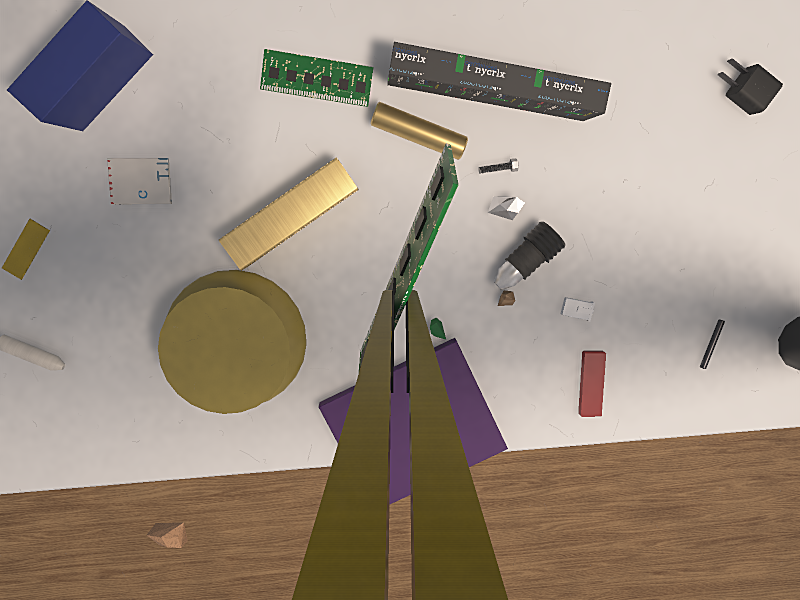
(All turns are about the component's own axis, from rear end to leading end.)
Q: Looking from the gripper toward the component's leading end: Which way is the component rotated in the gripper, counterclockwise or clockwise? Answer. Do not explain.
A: Clockwise
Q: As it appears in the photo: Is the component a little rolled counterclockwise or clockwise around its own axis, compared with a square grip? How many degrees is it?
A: Clockwise, 20 degrees
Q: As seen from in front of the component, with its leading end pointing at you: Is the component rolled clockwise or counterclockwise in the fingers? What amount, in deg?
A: Counterclockwise, 20 degrees
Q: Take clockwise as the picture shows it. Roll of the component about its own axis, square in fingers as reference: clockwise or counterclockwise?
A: Clockwise
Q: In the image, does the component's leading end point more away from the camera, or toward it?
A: Away
